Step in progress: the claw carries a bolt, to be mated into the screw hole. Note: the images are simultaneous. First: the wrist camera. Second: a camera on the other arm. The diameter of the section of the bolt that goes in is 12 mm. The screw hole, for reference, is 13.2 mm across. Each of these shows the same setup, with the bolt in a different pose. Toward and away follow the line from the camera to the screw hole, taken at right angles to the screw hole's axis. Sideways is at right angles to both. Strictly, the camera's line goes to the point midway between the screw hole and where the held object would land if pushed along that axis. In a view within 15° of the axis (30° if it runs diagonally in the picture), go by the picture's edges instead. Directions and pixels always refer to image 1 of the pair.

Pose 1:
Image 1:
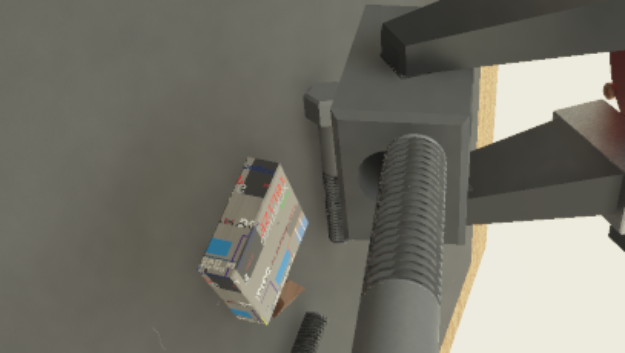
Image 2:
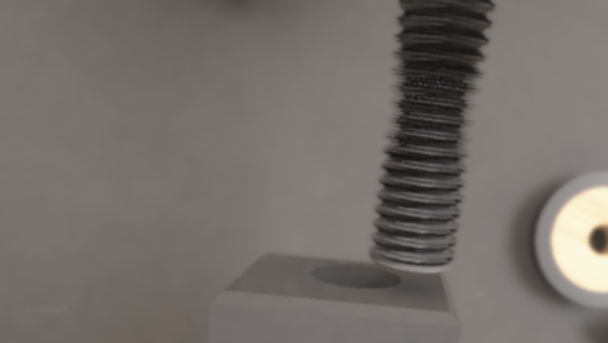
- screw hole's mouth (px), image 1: (390, 179)
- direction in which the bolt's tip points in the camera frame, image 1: [0.01, -0.66, 0.75]

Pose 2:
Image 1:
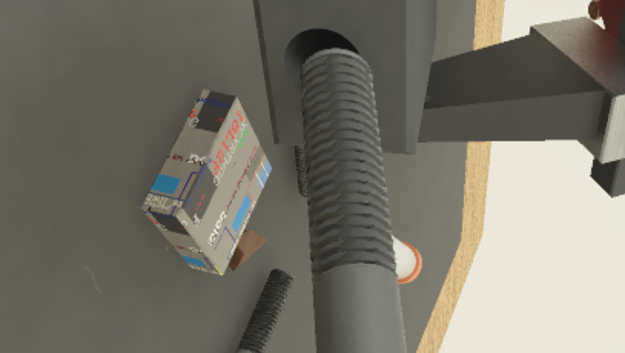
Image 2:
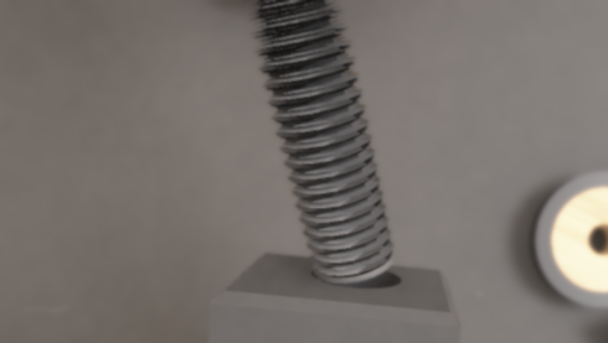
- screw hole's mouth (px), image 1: (324, 66)
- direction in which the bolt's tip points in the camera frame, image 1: [-0.15, -0.86, 0.49]
